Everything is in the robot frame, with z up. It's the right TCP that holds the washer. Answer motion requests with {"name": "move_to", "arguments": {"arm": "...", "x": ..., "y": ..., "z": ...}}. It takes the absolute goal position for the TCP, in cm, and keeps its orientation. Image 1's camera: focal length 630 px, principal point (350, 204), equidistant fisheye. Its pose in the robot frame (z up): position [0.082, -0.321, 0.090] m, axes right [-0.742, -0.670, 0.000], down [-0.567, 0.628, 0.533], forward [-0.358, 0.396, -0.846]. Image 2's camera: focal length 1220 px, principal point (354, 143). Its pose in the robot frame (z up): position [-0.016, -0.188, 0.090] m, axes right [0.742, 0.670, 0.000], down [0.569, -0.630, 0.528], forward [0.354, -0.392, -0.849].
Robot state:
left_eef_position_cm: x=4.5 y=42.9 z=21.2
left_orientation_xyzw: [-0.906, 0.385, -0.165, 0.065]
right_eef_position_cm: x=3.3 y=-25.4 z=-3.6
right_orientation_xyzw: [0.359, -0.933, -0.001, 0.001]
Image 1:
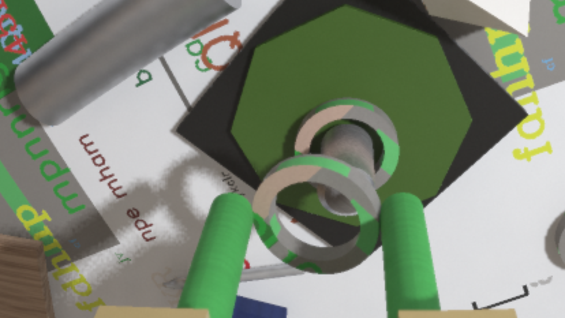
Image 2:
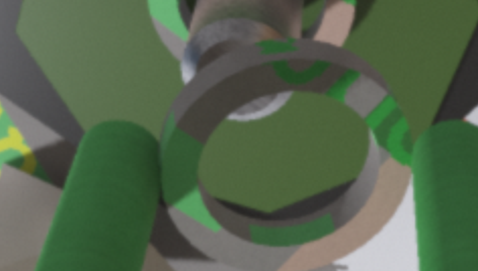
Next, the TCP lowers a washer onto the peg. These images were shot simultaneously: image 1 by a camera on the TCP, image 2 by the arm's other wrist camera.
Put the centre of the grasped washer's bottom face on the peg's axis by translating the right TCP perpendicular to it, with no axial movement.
{"name": "move_to", "arguments": {"arm": "right", "x": 2.6, "y": -25.6, "z": -3.6}}
